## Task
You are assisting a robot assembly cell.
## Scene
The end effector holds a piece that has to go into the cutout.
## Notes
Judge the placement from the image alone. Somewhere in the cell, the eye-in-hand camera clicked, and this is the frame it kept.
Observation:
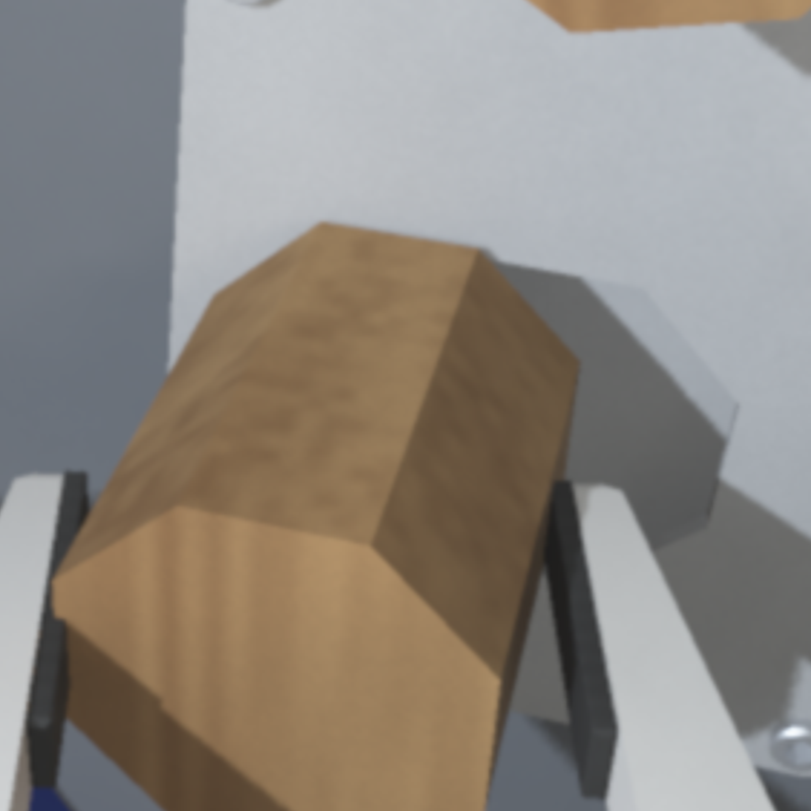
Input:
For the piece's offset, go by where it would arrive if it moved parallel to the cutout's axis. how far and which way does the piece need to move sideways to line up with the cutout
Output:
15 mm right
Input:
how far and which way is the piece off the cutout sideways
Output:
15 mm left
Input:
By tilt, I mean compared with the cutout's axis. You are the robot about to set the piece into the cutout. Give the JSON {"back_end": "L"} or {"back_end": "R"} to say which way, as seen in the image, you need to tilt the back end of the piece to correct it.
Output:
{"back_end": "R"}
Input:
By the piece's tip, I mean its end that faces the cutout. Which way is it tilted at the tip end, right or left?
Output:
right
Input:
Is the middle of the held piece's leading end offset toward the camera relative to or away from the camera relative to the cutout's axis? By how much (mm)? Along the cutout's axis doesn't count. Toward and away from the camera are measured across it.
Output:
1 mm toward
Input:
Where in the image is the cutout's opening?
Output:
(530, 429)
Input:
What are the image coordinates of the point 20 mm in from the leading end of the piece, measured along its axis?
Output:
(339, 514)
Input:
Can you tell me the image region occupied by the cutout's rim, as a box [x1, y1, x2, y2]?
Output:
[339, 262, 733, 579]
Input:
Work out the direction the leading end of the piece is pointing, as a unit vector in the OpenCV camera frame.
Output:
[0.28, -0.51, 0.81]
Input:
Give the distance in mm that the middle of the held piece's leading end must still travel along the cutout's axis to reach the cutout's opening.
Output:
1 mm
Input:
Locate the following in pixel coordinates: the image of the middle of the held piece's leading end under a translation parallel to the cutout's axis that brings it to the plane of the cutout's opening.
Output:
(390, 382)
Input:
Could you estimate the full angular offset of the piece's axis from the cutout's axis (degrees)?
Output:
2.9
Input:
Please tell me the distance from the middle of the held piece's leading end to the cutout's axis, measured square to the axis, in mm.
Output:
15
